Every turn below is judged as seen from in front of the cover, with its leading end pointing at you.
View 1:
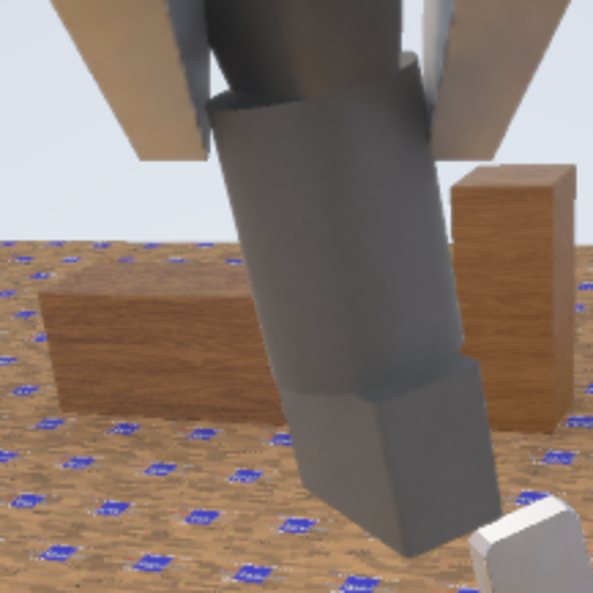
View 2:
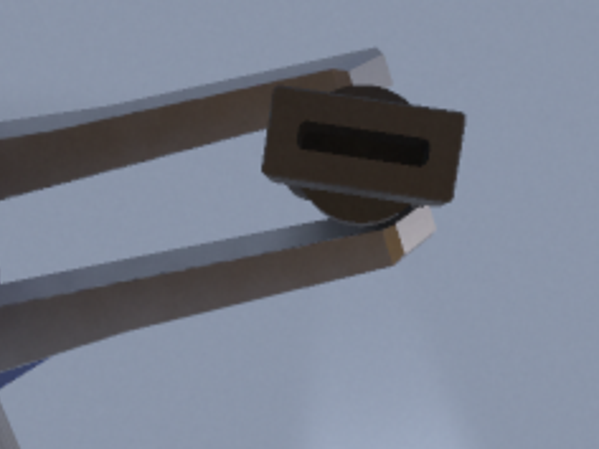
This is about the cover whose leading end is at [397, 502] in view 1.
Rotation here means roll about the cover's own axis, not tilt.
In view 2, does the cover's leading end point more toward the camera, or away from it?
Toward

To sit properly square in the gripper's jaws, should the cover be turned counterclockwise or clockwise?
Counterclockwise

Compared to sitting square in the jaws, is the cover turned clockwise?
Yes
